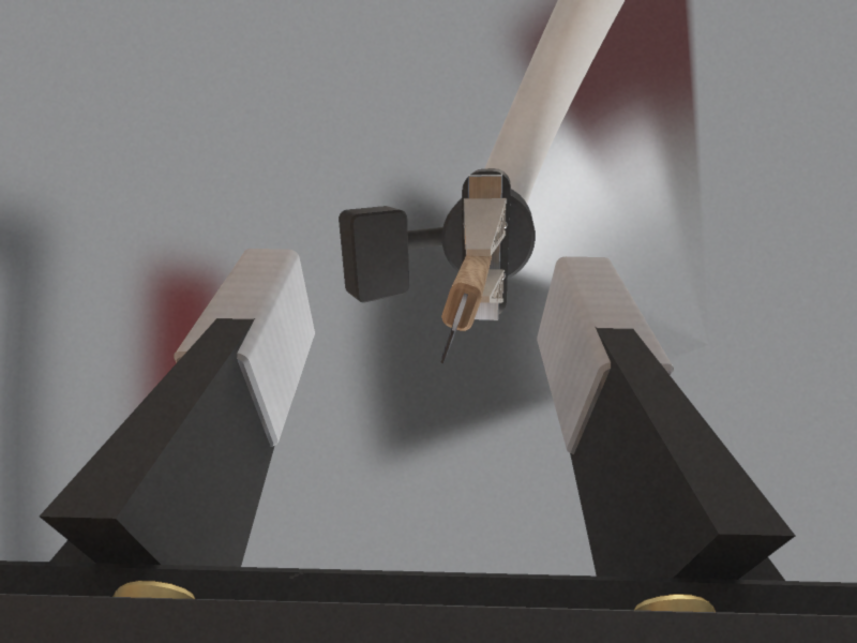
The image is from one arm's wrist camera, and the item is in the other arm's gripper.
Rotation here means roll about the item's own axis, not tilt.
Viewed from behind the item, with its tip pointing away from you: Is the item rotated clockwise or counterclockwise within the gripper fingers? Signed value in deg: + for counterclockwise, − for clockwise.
18

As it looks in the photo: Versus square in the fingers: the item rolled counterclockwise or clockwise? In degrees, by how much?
Clockwise, 18°
